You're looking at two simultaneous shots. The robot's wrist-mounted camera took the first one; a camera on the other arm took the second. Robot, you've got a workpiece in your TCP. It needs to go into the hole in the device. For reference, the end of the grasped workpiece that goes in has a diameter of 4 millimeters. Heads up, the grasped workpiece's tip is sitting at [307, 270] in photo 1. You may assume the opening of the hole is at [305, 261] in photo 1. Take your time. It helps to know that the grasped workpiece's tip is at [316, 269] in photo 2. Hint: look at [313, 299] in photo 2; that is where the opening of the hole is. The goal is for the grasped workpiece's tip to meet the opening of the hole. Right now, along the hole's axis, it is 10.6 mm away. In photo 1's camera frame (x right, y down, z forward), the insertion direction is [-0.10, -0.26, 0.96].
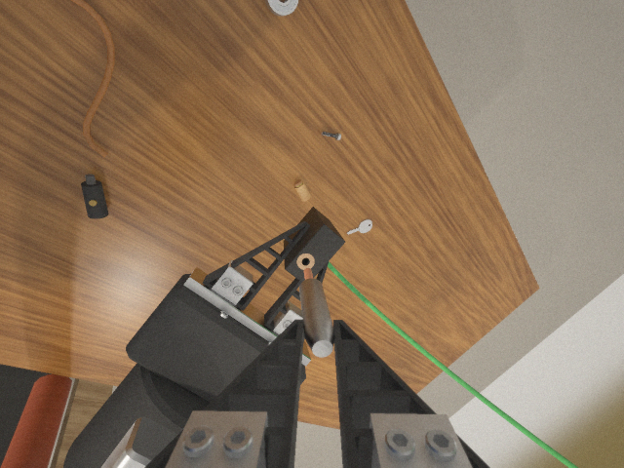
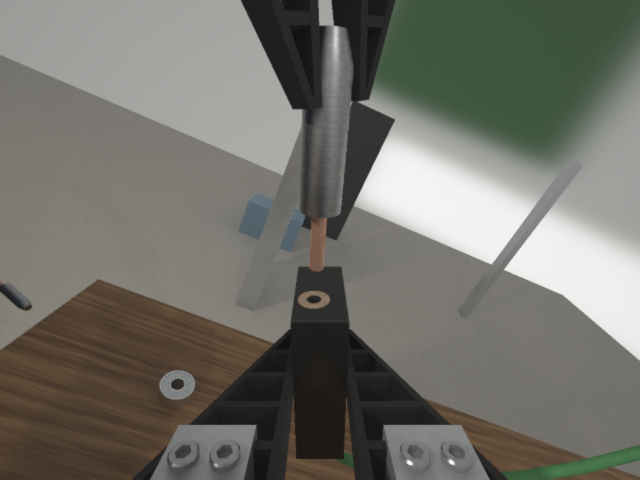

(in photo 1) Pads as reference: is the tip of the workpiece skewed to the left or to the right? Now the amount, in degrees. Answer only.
left, 7 deg
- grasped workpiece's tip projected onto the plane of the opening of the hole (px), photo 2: [316, 300]
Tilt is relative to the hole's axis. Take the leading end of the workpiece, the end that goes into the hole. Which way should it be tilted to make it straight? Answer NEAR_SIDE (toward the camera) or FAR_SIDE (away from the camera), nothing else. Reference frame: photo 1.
FAR_SIDE
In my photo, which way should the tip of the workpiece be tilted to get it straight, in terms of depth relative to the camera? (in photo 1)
Away from the camera
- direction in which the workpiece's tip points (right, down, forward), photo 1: [-0.10, -0.34, 0.93]
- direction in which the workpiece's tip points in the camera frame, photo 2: [-0.06, 0.90, 0.44]
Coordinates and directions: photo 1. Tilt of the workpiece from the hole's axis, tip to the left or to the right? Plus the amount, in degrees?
right, 1 deg
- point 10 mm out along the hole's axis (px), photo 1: [307, 268]
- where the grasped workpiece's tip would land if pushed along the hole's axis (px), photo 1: [305, 263]
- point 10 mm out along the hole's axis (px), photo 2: [313, 269]
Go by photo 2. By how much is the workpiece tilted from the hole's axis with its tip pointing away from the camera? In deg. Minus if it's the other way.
4
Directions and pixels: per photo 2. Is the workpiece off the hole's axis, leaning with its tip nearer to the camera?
no
